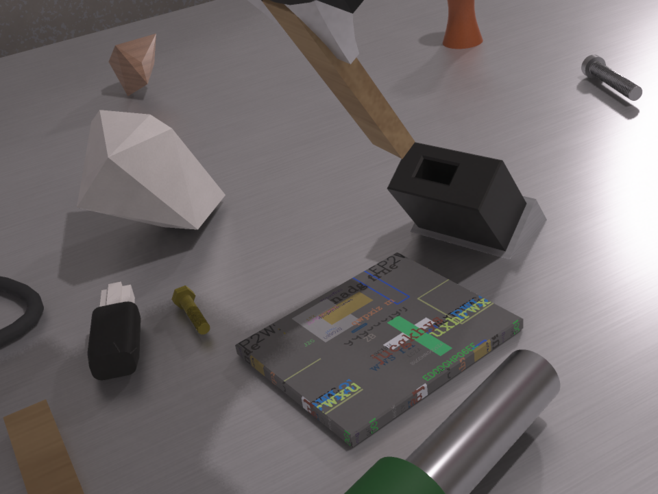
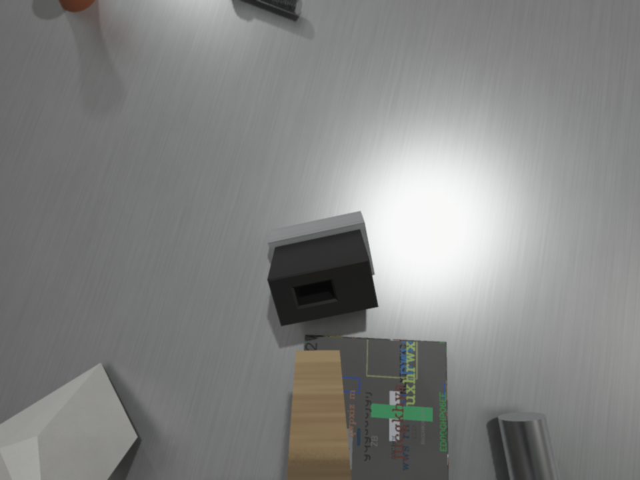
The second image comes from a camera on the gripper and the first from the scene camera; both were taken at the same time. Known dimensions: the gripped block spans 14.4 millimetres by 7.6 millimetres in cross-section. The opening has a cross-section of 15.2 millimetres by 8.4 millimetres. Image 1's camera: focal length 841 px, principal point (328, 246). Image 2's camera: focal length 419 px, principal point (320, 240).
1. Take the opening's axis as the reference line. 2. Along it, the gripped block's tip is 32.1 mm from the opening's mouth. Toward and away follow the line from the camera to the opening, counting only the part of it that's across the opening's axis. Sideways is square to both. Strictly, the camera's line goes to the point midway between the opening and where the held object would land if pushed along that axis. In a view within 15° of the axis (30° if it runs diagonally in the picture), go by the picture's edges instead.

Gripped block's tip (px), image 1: (393, 143)
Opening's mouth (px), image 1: (435, 170)
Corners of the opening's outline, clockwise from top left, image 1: (422, 157), (457, 164), (448, 184), (414, 176)
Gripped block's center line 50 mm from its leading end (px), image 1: (331, 58)
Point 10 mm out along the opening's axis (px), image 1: (426, 157)
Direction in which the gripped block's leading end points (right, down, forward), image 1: [0.44, 0.42, 0.79]
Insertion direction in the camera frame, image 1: [0.44, 0.42, 0.79]
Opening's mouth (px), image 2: (314, 294)
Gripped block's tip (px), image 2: (317, 359)
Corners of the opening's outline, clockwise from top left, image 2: (293, 288), (331, 281), (335, 299), (298, 307)
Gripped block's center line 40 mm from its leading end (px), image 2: (318, 461)
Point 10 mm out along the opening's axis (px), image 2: (314, 306)
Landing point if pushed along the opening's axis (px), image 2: (317, 310)
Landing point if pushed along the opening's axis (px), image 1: (426, 186)

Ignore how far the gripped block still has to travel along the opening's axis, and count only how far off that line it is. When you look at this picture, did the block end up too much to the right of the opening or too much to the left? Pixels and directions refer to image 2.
right

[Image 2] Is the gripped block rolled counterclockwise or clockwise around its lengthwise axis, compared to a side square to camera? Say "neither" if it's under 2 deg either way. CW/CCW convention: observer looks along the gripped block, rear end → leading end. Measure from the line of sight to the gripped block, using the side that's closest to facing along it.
neither

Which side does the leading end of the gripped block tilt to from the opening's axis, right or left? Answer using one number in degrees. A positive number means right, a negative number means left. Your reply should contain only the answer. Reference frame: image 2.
0

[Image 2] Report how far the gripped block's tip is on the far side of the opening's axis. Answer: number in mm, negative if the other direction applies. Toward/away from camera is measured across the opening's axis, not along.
+7.4

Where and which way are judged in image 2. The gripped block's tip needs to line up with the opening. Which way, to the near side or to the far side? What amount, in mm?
Near side, 7.4 mm

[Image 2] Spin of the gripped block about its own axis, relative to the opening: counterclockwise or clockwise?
Clockwise

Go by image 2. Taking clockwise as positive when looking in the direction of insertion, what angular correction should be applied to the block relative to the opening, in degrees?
-13°

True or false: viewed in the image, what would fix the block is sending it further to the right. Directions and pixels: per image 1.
True
